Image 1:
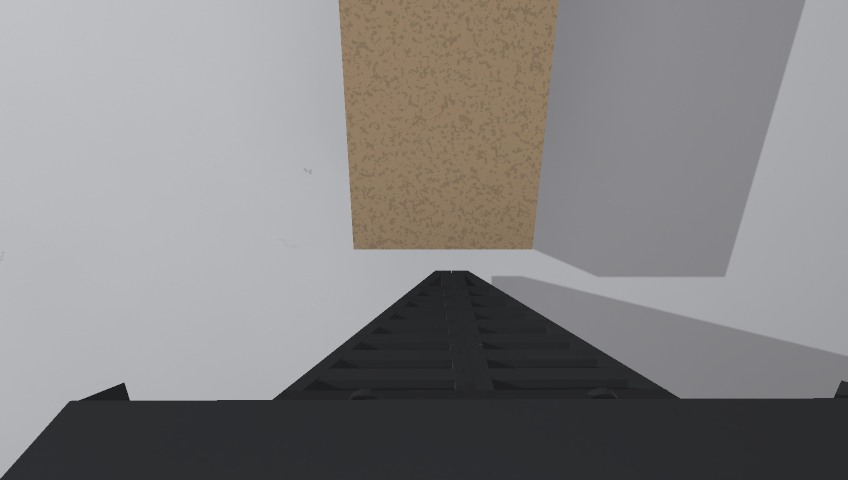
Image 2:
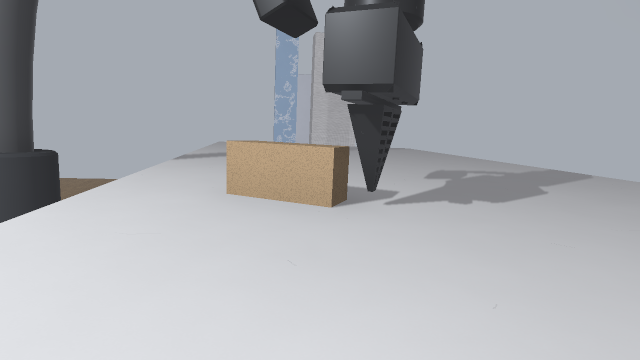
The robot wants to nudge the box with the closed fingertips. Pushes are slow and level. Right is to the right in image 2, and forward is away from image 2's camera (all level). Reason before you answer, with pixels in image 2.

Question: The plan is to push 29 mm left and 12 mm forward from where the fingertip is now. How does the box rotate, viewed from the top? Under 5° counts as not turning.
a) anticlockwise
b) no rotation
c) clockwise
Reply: Center of mass: (287, 170)
Path: (371, 190) to (334, 186)
Looking along the push, its line passes 4 mm right of the center of mass.
That leaves almost no lever to turn it.
Answer: b
